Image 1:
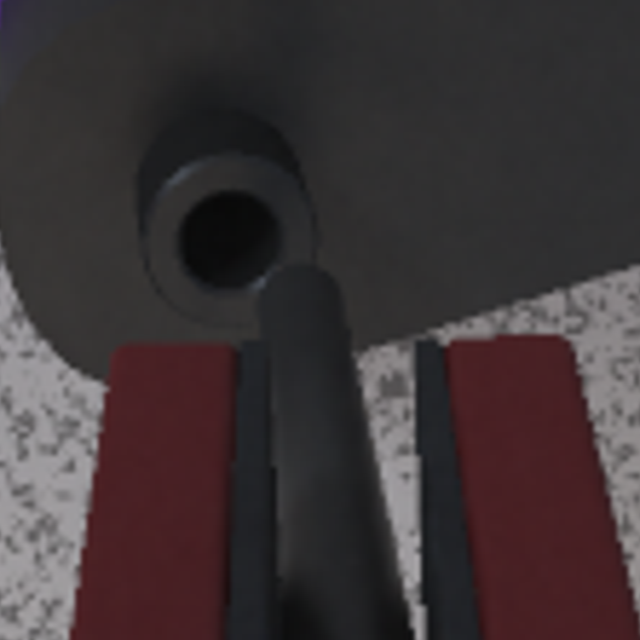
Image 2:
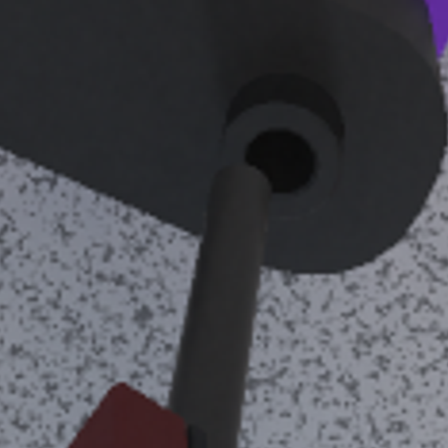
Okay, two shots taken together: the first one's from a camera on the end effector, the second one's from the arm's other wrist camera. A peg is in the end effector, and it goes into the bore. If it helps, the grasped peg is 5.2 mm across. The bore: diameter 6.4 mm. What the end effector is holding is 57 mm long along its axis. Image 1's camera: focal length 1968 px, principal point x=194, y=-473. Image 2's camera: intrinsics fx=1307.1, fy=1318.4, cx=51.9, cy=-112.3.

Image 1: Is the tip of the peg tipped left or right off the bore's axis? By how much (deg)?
3° right
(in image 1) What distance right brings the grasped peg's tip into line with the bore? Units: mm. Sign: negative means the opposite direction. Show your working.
Tip at x=301, y=307, bore at x=231, y=243
Gap along the axis ≈ 10.0 mm
Pushed straight in, it lands at x=280, y=237
Its miss has a component of 49.1 px right
Scale that way ≈ 15.65 px/mm
Offset = 49.1 / 15.65 = 3.1 mm
Answer: -3.1
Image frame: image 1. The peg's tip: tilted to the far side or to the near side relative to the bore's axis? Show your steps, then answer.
Tip at x=301, y=307
30 mm back along its center line: x=330, y=517
If it were straight, that would be at x=393, y=616
The difference has a component of 107.0 px to the near side
At about 21.77 px/mm, that's 107.0 / 21.77 = 4.9 mm
Its tail end leans asin(4.9 / 30) = 9° that way, so its tip points to the far side
Answer: far side
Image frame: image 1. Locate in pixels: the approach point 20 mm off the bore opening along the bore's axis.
x=267, y=399
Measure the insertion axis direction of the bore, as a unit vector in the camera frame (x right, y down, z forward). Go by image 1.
[-0.08, -0.06, 1.00]
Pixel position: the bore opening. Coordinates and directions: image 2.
x=279, y=163
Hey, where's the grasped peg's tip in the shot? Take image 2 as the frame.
x=241, y=189
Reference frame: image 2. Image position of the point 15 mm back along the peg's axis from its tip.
x=222, y=304
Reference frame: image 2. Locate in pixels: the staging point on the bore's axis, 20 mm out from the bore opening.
x=265, y=266
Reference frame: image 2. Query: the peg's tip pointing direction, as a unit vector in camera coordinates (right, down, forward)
[0.23, -0.37, 0.90]
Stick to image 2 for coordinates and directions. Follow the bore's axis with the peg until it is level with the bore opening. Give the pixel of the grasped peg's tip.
x=250, y=144
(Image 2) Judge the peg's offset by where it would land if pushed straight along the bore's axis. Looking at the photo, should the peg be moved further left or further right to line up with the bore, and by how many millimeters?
Further right, 2.9 mm
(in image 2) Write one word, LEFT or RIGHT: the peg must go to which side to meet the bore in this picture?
RIGHT
